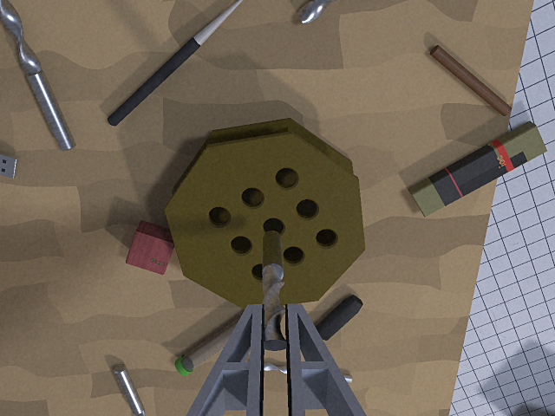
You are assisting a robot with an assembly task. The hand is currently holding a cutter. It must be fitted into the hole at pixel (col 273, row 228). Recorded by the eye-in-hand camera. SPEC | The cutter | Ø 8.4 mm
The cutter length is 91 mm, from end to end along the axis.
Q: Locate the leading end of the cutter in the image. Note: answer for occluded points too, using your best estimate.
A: (271, 238)

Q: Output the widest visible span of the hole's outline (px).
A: 21 px

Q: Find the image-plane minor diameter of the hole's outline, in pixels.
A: 18 px

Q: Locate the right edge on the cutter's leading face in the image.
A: (279, 238)

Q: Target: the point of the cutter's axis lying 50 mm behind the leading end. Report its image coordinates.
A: (273, 284)

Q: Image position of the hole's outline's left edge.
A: (262, 228)

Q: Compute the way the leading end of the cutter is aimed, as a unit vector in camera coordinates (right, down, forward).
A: [-0.02, -0.28, 0.96]

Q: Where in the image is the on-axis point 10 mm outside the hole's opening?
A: (273, 237)

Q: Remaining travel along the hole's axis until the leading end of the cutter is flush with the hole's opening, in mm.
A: 28.2 mm

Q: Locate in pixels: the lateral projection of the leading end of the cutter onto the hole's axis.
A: (273, 256)

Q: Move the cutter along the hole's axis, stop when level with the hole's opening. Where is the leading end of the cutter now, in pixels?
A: (271, 210)

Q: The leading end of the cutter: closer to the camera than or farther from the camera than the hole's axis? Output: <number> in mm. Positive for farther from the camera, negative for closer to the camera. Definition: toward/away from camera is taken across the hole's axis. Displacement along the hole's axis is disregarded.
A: -10.2

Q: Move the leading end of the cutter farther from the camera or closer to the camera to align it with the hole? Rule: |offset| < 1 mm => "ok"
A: Farther

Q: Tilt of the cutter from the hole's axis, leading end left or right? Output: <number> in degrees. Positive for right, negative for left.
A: -1

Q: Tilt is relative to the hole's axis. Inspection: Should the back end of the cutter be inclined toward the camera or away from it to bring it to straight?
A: The back end should be inclined 10° away from the camera.
